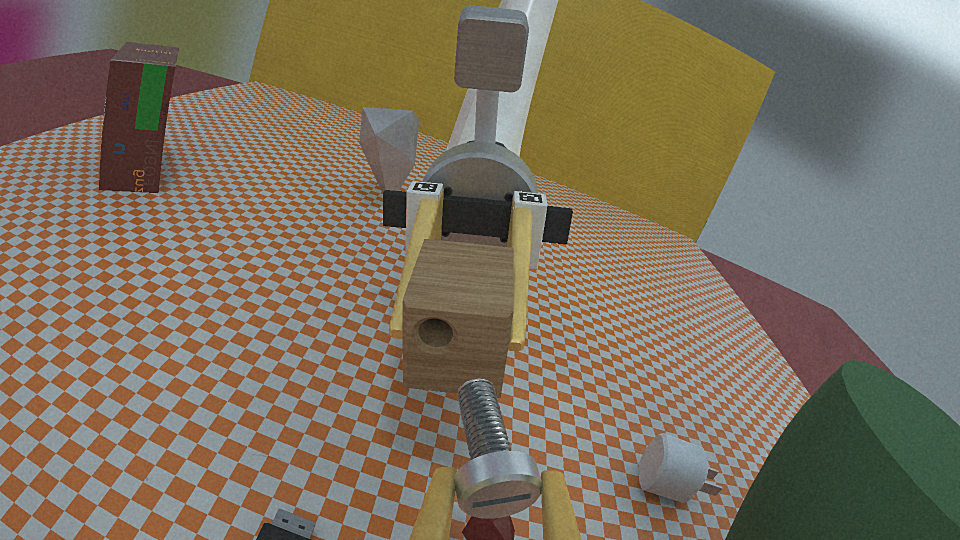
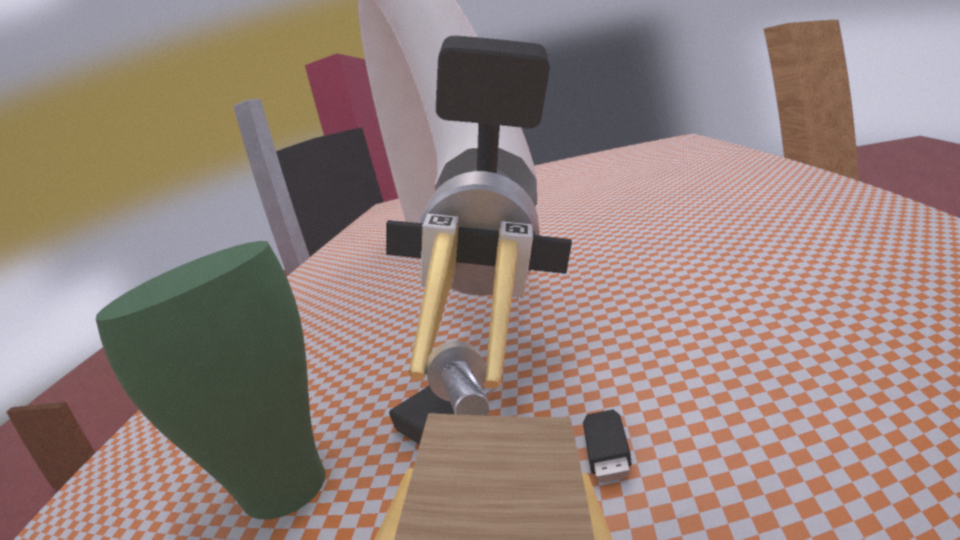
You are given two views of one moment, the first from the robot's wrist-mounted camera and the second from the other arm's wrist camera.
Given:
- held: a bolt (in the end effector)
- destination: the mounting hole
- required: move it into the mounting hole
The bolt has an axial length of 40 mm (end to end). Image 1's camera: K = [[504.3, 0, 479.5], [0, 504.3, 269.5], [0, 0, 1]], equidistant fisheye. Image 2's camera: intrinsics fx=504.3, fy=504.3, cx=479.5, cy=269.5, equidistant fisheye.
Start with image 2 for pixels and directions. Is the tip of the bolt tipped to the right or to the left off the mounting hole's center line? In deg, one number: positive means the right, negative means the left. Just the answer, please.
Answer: 14
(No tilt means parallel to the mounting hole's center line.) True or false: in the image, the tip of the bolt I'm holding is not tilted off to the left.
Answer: True
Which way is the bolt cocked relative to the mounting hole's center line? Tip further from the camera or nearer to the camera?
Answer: Nearer
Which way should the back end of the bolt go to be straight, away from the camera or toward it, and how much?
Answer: Toward the camera, 6 degrees.
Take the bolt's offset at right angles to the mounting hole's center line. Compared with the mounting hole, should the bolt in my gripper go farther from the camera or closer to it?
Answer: It should go closer to the camera.
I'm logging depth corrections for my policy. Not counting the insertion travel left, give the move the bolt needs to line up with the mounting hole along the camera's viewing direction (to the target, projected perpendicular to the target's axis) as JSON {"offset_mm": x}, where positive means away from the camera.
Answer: {"offset_mm": -1.4}
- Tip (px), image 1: (475, 390)
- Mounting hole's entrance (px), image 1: (434, 336)
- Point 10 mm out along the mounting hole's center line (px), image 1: (430, 354)
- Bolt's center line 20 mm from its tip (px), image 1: (487, 442)
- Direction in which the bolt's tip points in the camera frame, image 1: [-0.18, -0.57, 0.80]
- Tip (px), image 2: (472, 409)
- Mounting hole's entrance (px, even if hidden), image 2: (523, 451)
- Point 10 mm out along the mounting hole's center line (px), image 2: (523, 432)
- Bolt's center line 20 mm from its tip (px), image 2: (462, 386)
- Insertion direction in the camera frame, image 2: [-0.05, 0.26, -0.96]
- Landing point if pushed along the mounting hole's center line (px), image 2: (466, 453)
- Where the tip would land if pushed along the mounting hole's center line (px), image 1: (480, 343)
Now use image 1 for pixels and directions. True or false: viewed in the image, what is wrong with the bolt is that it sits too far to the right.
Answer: True
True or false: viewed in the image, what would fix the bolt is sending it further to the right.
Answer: False
